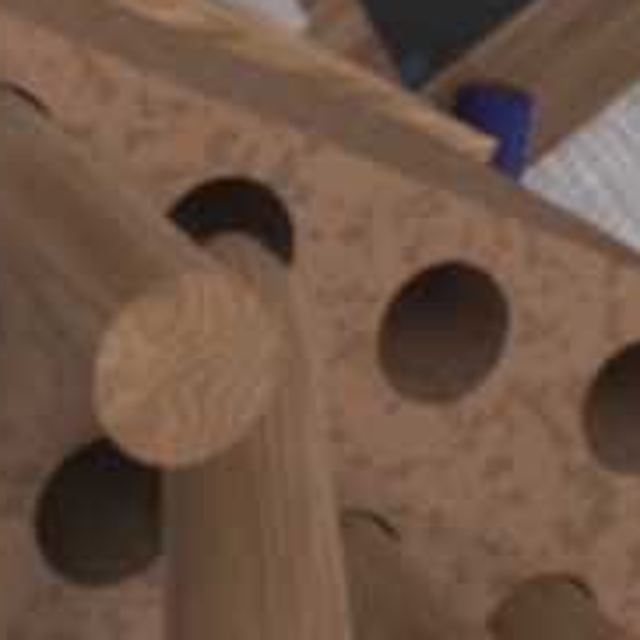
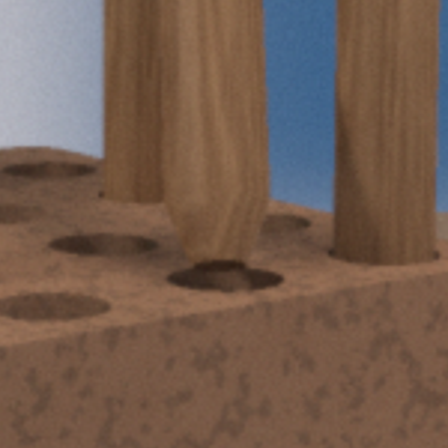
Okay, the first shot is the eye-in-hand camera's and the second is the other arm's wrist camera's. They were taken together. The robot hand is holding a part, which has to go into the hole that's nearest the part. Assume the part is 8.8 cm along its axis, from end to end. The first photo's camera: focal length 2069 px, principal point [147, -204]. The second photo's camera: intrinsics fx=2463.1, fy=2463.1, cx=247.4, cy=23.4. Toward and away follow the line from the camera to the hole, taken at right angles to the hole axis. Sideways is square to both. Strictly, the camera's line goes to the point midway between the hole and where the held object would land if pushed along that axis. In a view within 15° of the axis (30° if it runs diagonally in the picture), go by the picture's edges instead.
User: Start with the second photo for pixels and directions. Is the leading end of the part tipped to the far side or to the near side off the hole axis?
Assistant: Near side
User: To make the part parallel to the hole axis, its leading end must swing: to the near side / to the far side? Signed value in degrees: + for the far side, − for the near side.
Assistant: 25
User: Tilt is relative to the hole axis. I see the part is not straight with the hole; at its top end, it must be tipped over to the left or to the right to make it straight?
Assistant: It must be tipped to the right.
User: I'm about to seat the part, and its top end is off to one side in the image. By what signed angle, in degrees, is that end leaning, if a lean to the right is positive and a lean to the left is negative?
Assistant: -2°
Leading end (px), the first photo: [232, 265]
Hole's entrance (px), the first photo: [224, 252]
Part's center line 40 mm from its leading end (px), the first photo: [253, 577]
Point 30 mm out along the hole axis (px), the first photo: [378, 380]
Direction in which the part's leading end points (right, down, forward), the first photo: [0.00, -0.35, 0.94]
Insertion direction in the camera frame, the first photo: [-0.36, -0.13, 0.92]
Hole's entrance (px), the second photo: [225, 278]
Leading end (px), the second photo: [219, 266]
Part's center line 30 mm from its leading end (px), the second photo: [212, 30]
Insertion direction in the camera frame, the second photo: [-0.01, 0.99, 0.11]
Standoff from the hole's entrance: 1.5 mm
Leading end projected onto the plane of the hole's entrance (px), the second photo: [219, 278]
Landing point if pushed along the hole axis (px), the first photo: [225, 259]
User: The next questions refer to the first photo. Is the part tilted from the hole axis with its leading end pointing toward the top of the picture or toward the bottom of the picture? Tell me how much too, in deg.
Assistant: Up, 24°
